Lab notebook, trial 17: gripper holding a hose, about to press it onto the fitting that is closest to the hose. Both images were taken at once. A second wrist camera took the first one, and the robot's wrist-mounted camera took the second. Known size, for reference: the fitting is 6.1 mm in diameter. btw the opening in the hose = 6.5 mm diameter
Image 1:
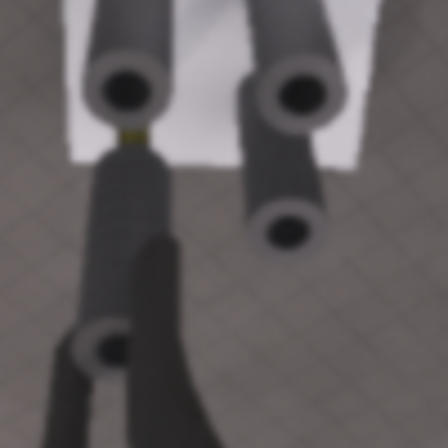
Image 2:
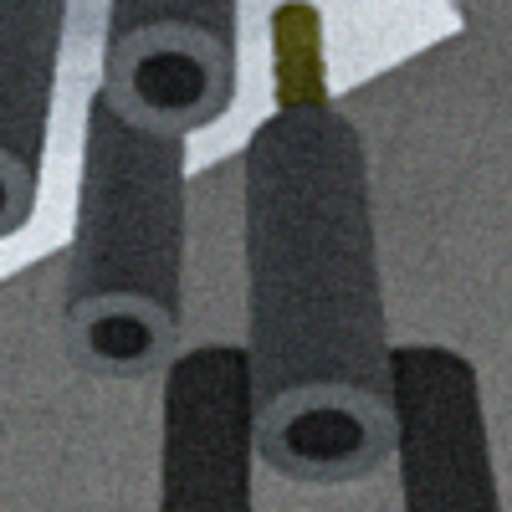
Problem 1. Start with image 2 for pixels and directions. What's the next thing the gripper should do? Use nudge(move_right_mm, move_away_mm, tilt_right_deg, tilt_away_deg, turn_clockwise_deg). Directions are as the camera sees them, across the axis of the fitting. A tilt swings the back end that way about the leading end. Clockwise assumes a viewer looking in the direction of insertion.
nudge(0.1, 0.1, 0, 0, 0)
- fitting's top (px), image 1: (132, 153)
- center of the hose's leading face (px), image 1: (132, 174)
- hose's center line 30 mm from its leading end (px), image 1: (123, 311)
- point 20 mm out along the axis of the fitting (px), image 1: (127, 233)
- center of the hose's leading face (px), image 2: (303, 151)
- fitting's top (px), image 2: (302, 118)
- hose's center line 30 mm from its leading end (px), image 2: (319, 368)
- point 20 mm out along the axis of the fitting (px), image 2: (311, 247)
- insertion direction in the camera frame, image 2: [0.04, -0.60, 0.80]
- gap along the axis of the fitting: 5.7 mm
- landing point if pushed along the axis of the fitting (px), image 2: (301, 117)
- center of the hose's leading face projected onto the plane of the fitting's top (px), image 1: (133, 152)
